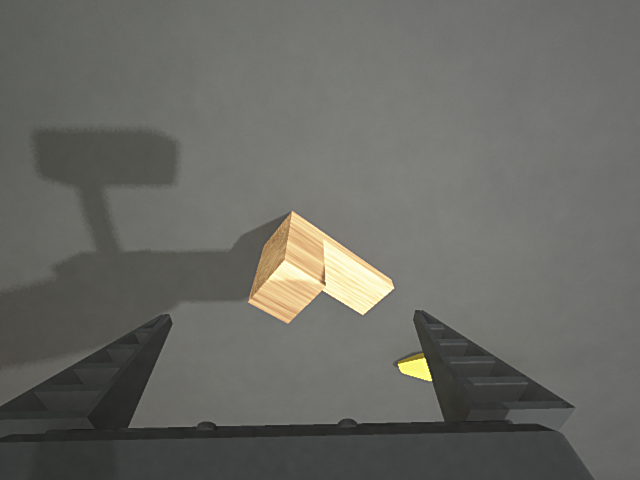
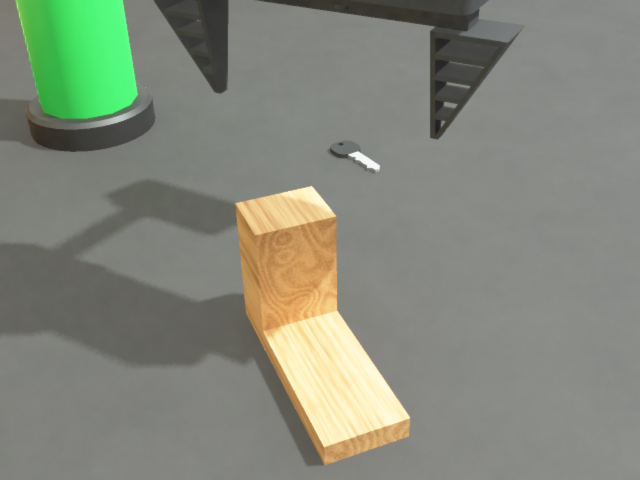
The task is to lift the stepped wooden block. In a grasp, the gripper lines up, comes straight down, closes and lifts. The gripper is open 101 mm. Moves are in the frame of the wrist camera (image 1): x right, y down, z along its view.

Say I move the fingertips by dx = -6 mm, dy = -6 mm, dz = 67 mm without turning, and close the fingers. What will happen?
It's held firmly, and lifts cleanly.

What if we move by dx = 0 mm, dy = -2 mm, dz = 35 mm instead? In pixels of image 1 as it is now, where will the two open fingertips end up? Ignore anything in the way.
(204, 297) and (393, 294)

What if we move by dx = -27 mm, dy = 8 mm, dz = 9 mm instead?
(120, 331) and (347, 327)

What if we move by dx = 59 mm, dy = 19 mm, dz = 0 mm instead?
(314, 364) and (555, 360)
